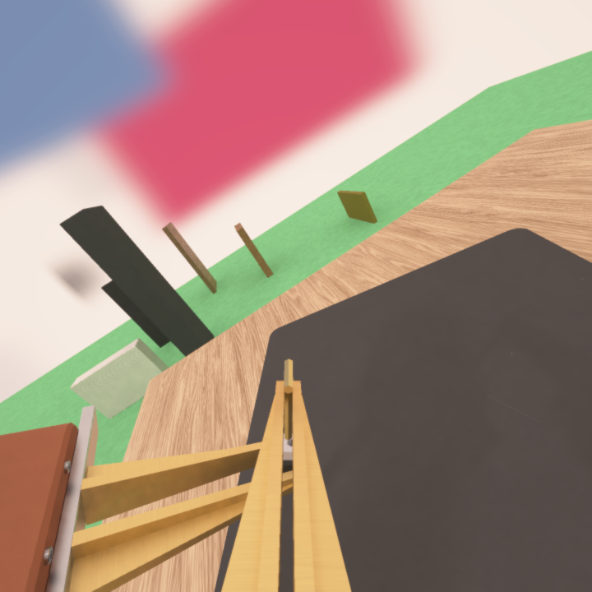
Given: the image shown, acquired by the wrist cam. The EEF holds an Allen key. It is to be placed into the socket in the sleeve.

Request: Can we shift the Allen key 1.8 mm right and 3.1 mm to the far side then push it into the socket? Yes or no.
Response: Yes. It's already straight, so go ahead.
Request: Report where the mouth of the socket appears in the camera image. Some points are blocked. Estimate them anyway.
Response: [291, 442]
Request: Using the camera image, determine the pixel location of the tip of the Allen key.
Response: [288, 437]
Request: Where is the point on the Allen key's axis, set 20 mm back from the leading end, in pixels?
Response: [288, 408]
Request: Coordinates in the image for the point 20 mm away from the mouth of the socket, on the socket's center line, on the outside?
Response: [292, 414]
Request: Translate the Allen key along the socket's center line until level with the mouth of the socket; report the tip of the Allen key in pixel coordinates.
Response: [287, 447]
